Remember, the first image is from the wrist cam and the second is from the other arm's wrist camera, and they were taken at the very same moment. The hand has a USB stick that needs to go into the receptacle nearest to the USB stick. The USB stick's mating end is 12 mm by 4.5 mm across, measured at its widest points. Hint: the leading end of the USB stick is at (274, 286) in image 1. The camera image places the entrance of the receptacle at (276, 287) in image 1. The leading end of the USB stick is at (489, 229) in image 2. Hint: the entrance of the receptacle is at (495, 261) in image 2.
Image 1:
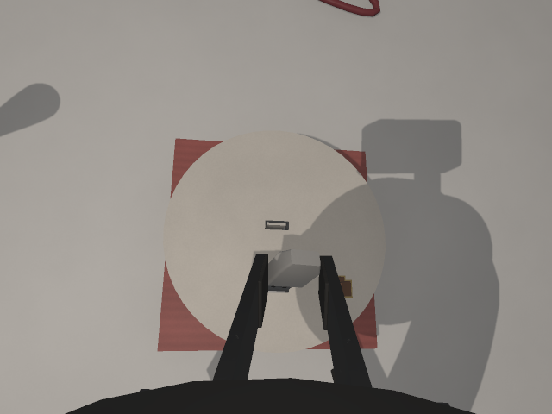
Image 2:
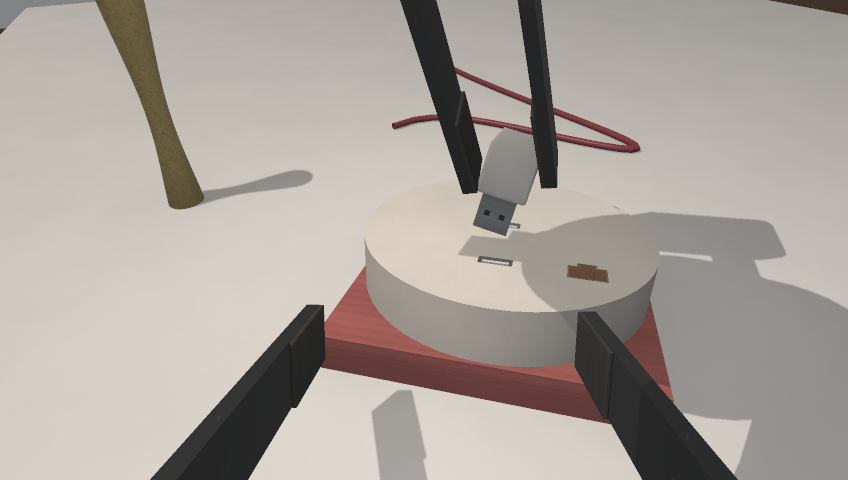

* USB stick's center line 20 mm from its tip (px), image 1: (291, 270)
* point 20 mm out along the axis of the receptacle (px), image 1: (283, 285)
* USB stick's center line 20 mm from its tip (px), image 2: (508, 174)
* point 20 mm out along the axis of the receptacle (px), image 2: (499, 209)
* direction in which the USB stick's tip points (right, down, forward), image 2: [-0.28, 0.93, 0.25]
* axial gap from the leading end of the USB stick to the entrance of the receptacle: 12 mm
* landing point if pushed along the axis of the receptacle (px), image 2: (487, 259)
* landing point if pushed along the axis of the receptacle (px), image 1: (270, 287)

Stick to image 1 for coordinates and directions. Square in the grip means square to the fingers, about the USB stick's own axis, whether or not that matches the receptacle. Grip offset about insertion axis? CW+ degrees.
-7°

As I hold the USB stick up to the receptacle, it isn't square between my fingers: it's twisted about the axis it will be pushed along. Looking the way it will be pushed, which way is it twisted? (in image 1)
Counterclockwise

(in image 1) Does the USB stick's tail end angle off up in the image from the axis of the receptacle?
yes

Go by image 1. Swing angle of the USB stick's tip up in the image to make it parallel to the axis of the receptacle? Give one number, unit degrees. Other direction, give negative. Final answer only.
16

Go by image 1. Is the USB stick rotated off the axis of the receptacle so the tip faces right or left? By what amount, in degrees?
left, 12 deg

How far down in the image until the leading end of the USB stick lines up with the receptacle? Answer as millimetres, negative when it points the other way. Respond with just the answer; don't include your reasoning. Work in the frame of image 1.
0
